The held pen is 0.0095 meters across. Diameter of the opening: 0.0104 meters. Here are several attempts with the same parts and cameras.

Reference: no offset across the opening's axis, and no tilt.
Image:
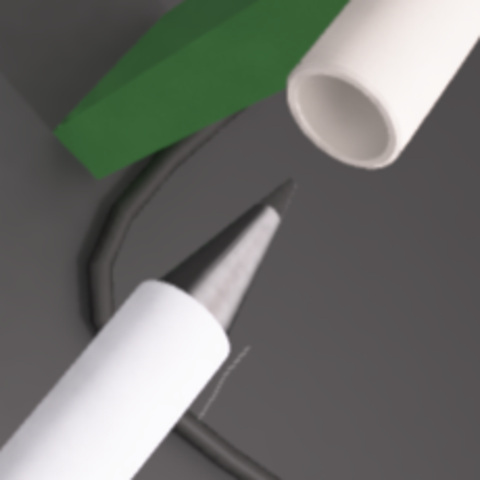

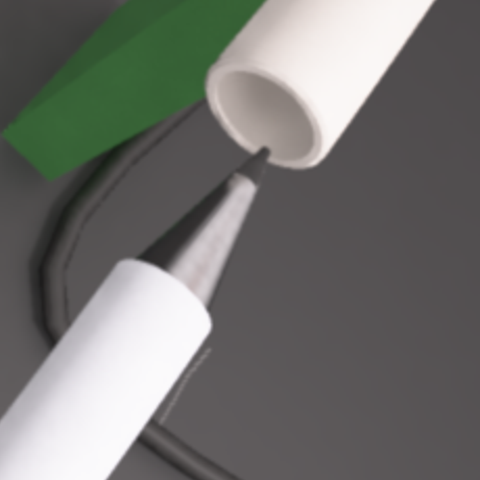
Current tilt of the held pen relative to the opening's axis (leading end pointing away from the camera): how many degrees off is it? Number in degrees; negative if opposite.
-1.4
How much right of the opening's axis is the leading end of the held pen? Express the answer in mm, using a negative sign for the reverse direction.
2.0
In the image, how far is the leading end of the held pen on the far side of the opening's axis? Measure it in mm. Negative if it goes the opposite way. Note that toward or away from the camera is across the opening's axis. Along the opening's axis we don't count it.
1.5
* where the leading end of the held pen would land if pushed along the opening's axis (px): (275, 138)

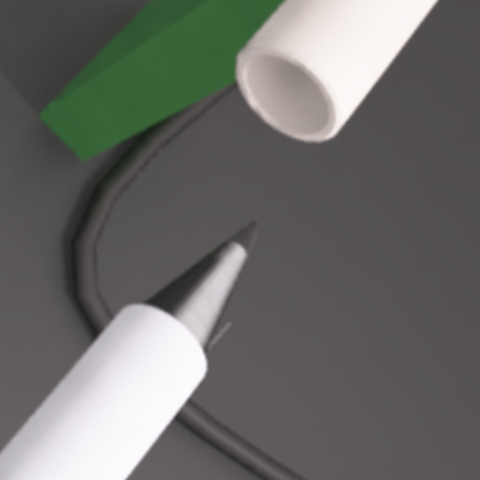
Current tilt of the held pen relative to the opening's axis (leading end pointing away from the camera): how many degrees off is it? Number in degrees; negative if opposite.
9.7
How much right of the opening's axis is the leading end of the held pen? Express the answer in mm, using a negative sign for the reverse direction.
5.8
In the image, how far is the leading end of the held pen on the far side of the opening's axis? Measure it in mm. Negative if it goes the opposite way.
2.0
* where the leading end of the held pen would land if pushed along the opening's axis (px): (321, 140)

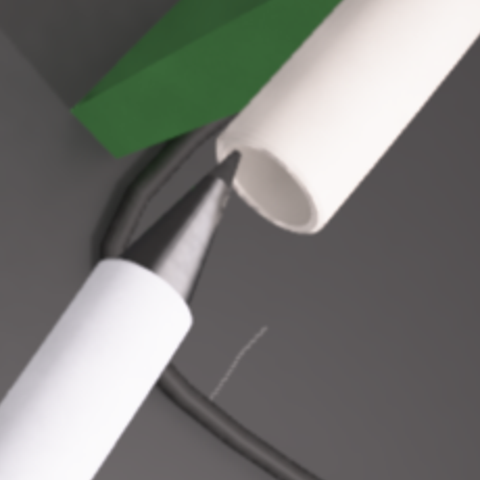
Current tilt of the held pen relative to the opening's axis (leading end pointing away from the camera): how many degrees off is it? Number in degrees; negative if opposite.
9.6
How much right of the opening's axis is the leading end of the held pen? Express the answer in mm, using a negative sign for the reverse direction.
-4.1
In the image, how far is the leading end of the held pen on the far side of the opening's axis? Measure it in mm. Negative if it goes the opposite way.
-1.4
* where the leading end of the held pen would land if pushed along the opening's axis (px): (238, 151)
